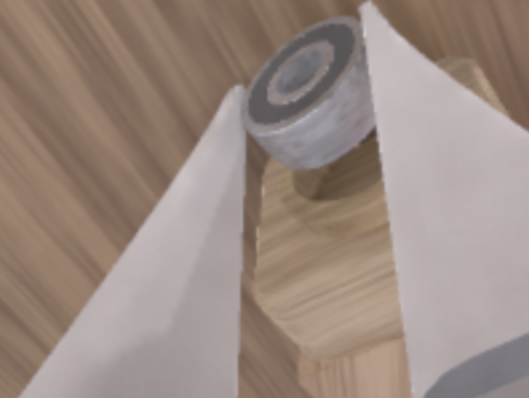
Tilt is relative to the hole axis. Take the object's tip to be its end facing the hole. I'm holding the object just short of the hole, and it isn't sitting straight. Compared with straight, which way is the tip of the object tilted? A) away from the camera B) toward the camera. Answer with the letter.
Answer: A

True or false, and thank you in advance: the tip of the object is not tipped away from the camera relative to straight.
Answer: False

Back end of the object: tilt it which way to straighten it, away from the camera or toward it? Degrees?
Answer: Away from the camera, 4°

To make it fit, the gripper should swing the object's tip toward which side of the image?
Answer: Left

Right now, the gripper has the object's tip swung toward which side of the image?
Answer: Right

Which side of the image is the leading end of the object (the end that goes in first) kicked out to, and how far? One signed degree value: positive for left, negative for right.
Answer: -6°

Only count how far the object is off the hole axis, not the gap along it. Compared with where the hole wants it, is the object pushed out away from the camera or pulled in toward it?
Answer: Pushed out

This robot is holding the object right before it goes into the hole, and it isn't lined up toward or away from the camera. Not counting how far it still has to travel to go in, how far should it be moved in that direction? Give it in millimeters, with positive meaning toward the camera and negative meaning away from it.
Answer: +3.0 mm

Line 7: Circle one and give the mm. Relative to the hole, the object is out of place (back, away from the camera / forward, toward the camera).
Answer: Back, away from the camera, 3.0 mm
